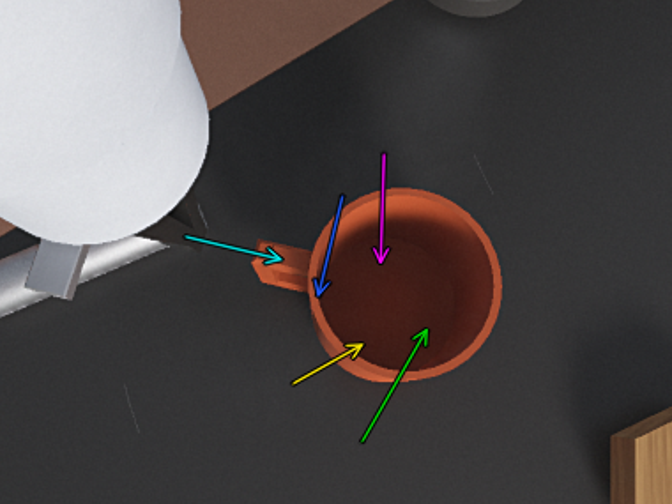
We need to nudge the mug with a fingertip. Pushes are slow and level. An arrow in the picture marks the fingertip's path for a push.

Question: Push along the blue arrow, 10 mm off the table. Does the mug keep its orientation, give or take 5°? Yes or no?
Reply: No
